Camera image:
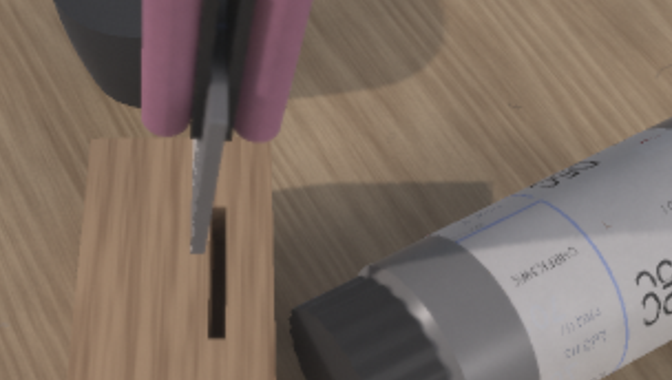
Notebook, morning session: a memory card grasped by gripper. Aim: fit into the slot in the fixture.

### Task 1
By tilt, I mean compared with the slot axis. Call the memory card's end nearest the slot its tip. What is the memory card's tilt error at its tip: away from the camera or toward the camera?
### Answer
The tip is off by 2° away from the camera.

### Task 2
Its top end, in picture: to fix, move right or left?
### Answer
left

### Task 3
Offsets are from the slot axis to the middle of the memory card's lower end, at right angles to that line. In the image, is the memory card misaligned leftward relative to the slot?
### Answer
Yes

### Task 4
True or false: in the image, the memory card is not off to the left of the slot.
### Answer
False

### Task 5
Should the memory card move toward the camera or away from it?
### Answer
toward
